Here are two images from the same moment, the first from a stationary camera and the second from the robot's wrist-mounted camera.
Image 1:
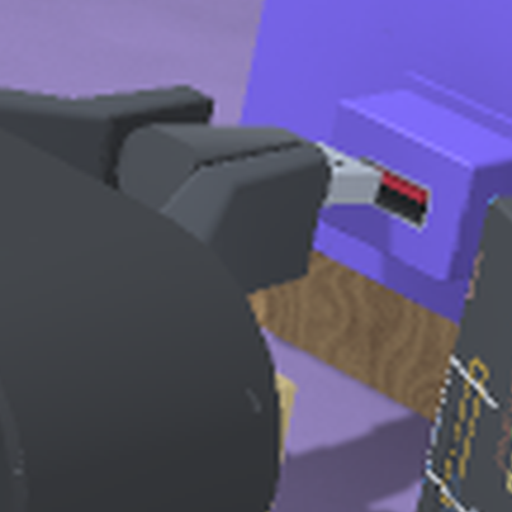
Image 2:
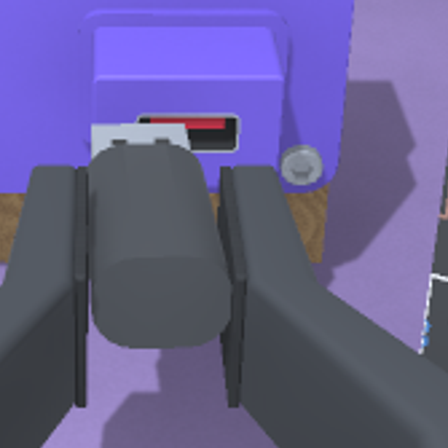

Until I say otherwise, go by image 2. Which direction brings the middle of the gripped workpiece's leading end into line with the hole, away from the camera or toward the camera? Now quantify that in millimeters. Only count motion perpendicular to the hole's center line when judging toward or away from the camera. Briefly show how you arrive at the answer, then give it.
Image 2: leading end at [137, 139], hole at [187, 133]
Image 1: leading end at [345, 172], hole at [391, 192]
Let g be the gap along the axis, d the offset away from image 2's camera, and s the offset to the right in image 2
s ≈ -6.4 mm
In image 2 it looks 0.1 mm out along the axis: 0.55 g + 0.84 d + 0.03 s = 0.1
In image 1 it looks -3.8 mm across the axis (down is positive): 0.9 d + 0.43 s = -3.8
Solving: g = 2.3 mm, d = -1.2 mm
Final answer: 1.2 mm away
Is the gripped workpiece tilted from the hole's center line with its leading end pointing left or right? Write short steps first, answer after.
Leading end at [137, 139]
30 mm back along its center line: [155, 257]
If it were straight, that would be at [144, 294]
The difference has a component of 13.6 px right
At about 9.39 px/mm, that's 13.6 / 9.39 = 1.4 mm
Its tail end leans asin(1.4 / 30) = 3° that way, so its leading end points left
Final answer: left
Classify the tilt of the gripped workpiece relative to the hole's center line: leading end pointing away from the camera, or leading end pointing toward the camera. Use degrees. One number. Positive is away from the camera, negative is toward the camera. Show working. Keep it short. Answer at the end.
If it were straight, the gripped workpiece would be seen about 33° from end-on
It's seen about 25° from end-on
Its tail end leans 33 - 25 = 8° toward the camera, so its leading end points away from the camera
Final answer: +8
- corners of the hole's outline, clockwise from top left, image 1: [360, 156], [430, 191], [422, 228], [352, 192]
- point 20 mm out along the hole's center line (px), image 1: [290, 213]
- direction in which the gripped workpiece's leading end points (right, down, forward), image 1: [0.66, -0.12, 0.74]
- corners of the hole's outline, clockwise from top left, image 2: [138, 116], [237, 116], [235, 150], [138, 150]
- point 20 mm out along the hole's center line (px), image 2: [197, 228]
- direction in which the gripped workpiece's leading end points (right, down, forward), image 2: [-0.04, -0.29, 0.96]
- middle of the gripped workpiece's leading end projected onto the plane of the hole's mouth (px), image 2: [137, 129]
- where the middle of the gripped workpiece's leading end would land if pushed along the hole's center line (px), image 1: [356, 170]
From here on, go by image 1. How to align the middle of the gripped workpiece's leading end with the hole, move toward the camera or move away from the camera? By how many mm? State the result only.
5.4 mm toward
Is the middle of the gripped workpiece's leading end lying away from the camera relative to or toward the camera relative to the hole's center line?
away
